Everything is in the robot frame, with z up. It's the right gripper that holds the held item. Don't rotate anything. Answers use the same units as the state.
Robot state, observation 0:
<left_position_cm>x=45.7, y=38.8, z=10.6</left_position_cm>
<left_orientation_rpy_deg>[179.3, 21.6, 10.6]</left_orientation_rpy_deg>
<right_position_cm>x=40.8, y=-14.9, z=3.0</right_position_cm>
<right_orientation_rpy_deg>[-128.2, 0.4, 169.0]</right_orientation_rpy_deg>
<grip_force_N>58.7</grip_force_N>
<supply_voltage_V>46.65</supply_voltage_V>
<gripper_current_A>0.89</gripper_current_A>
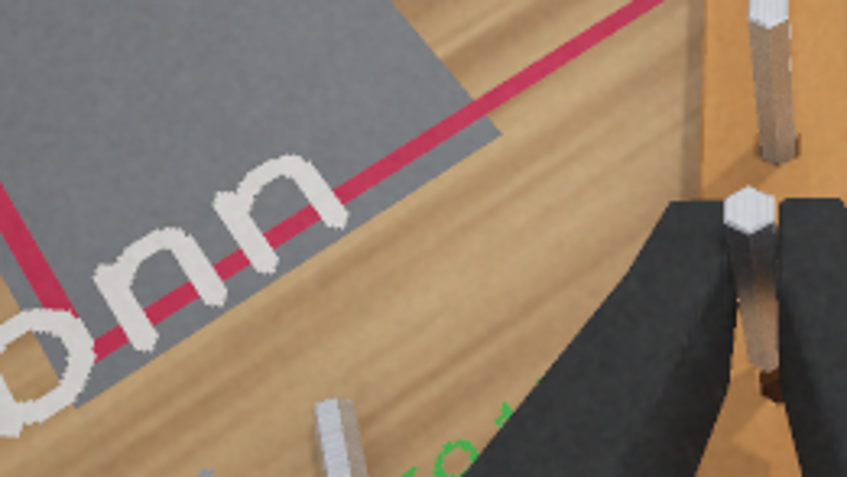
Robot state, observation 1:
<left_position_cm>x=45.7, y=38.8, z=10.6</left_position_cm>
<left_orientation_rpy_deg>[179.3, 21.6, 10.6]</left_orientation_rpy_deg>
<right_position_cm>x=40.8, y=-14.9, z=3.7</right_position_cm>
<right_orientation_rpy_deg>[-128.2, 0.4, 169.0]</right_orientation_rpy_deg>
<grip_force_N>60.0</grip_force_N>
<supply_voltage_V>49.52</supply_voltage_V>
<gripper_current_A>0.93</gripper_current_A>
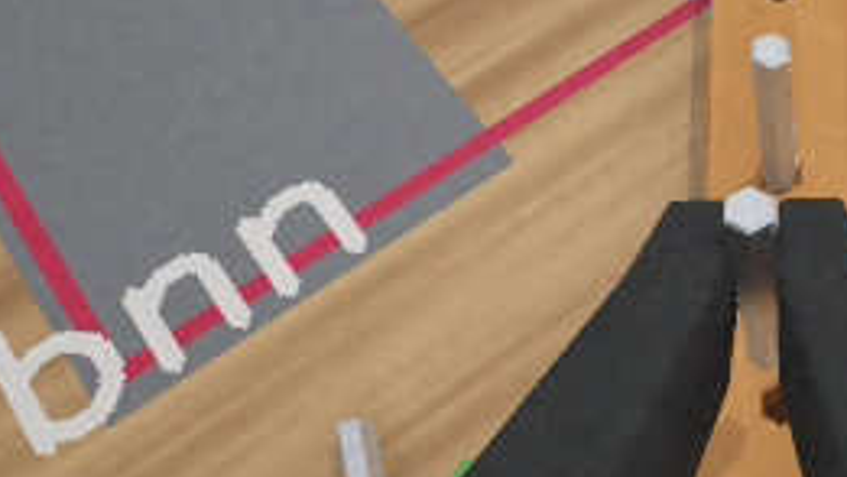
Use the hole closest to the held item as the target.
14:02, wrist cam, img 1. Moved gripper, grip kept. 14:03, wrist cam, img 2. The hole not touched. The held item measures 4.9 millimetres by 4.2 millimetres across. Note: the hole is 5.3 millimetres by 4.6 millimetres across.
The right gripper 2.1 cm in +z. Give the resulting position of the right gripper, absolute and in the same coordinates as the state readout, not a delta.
x=40.8, y=-14.9, z=5.8
